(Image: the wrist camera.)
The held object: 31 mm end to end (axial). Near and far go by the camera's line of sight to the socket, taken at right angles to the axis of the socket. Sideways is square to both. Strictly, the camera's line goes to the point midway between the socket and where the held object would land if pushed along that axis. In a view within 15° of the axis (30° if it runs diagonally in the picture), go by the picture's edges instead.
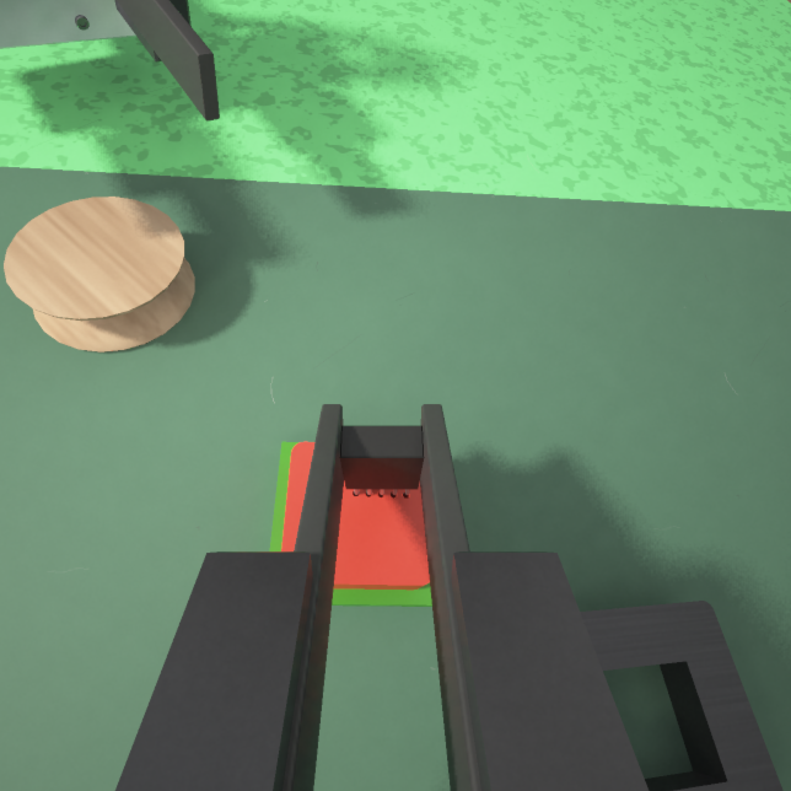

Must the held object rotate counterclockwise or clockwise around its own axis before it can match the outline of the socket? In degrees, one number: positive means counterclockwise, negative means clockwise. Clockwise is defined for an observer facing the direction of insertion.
0.2
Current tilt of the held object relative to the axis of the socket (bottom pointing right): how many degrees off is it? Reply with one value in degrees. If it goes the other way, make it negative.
8.0
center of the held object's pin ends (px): x=381, y=486
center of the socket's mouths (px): x=381, y=487
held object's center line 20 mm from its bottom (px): x=381, y=459
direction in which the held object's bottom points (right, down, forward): [0.00, 0.53, 0.85]
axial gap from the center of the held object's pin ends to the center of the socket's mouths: 1.3 mm
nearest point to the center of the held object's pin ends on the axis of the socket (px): x=381, y=486
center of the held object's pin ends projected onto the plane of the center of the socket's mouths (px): x=381, y=487
